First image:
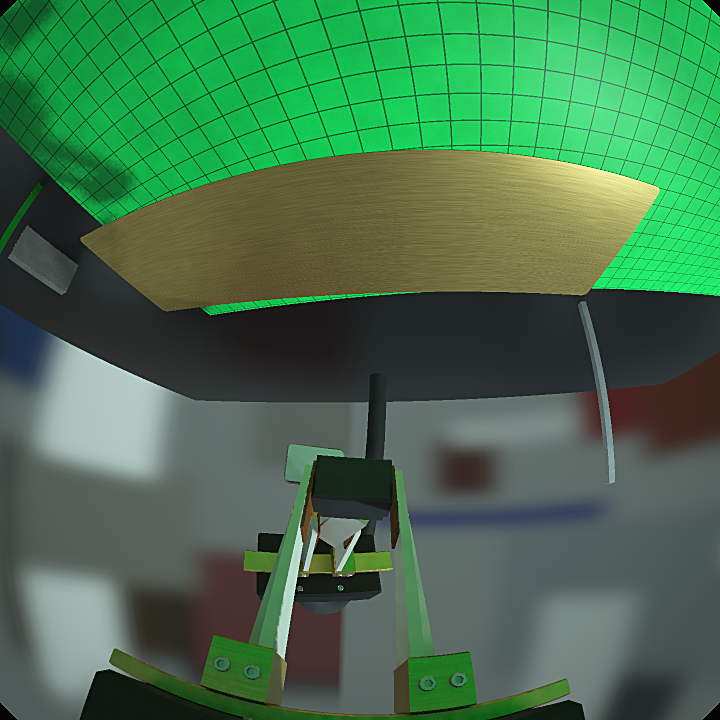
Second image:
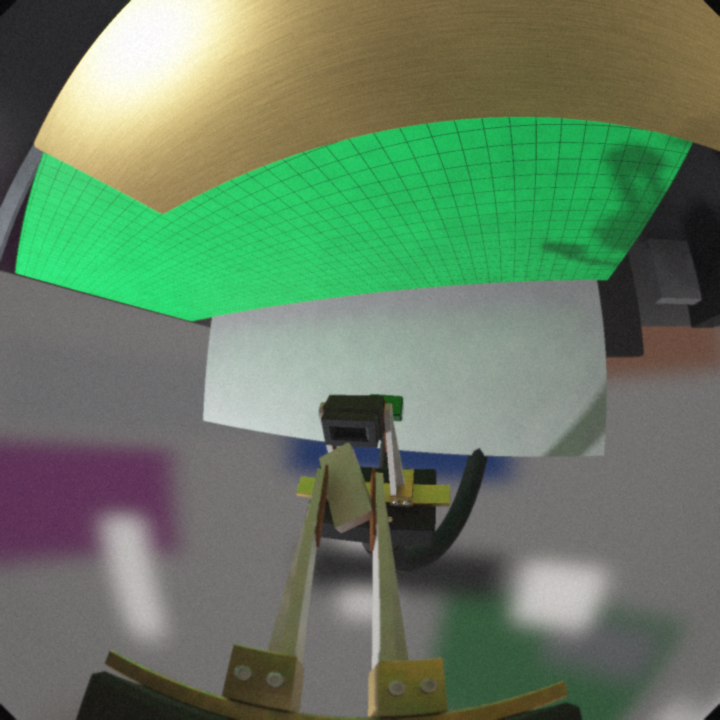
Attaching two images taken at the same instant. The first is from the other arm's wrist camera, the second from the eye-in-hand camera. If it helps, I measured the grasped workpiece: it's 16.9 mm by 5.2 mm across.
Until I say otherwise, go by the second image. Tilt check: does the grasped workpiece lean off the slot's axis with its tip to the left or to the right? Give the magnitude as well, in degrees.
Left, 24 deg

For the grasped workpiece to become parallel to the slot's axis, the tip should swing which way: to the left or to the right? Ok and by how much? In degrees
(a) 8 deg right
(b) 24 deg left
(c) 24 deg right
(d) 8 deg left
c

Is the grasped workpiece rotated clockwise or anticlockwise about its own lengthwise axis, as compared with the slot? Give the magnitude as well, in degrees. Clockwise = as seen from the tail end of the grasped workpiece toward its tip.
Anticlockwise, 22 deg

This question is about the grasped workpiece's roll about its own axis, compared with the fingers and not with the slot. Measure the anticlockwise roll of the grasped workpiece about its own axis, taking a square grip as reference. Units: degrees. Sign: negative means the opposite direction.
31
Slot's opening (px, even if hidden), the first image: (351, 502)
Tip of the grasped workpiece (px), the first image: (355, 514)
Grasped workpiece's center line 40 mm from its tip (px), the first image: (327, 536)
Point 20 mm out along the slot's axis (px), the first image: (350, 516)
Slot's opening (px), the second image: (349, 433)
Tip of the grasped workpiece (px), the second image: (336, 453)
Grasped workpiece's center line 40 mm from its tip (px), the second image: (354, 516)
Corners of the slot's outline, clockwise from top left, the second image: (331, 427), (365, 429), (366, 439), (333, 438)
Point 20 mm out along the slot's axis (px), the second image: (340, 457)
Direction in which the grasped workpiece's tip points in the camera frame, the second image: [-0.24, -0.41, 0.88]
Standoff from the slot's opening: 18.6 mm
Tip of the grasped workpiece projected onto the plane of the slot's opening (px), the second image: (344, 431)
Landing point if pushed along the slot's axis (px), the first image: (356, 500)

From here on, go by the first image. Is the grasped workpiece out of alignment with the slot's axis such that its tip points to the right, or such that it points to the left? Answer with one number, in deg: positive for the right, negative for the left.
24

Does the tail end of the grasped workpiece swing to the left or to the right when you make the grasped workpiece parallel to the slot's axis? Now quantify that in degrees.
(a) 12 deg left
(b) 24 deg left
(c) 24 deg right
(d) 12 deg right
c
